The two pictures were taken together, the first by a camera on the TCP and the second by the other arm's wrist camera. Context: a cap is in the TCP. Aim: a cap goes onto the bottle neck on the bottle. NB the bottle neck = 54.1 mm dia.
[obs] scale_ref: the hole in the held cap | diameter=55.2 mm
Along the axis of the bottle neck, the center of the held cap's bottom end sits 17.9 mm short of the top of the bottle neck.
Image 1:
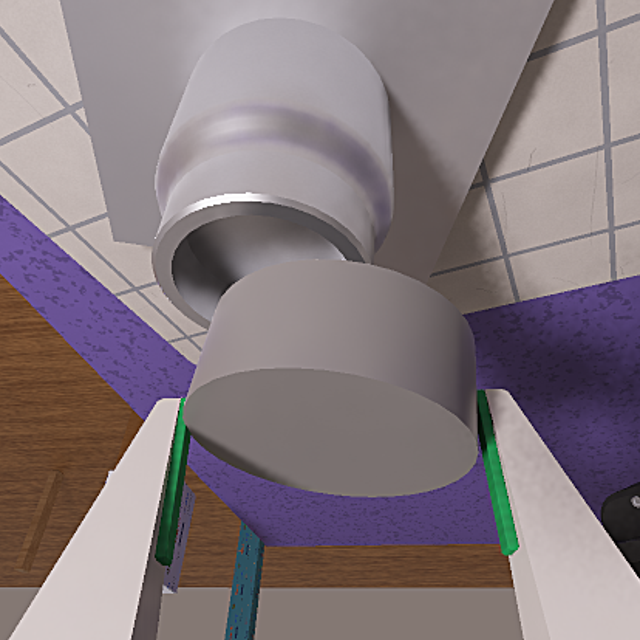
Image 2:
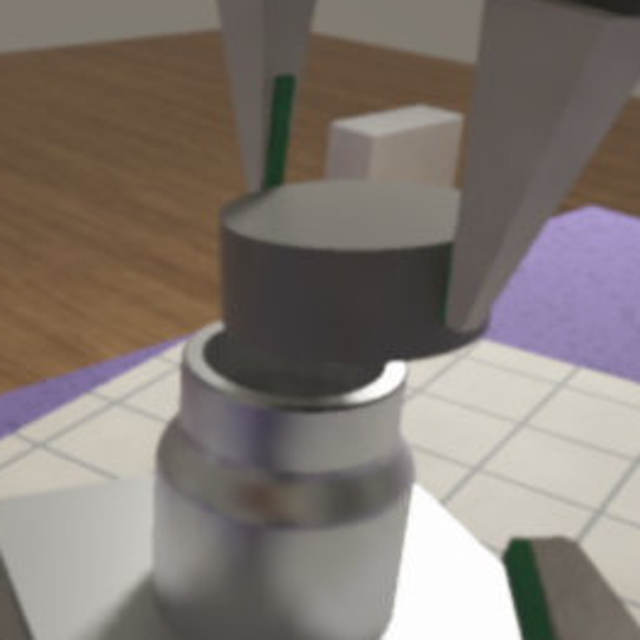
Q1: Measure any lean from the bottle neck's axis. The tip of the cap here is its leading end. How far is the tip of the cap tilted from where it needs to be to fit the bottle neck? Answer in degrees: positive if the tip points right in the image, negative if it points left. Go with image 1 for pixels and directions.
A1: +5°
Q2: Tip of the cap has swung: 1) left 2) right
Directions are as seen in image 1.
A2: 2
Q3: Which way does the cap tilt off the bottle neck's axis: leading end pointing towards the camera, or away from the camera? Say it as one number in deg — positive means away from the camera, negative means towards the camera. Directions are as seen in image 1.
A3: -2
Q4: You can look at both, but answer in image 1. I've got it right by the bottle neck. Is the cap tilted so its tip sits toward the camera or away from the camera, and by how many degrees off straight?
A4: Tip toward the camera, 2°
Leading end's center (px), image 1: (342, 347)
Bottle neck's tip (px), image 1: (263, 284)
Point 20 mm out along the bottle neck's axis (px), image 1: (252, 352)
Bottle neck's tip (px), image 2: (294, 355)
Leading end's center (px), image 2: (352, 316)
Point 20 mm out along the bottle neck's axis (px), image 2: (301, 277)
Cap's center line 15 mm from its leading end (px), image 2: (354, 249)
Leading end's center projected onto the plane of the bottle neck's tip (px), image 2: (344, 389)
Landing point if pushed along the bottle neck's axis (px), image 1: (344, 287)
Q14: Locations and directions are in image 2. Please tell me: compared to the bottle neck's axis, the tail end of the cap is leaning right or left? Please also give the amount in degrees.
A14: 5° left
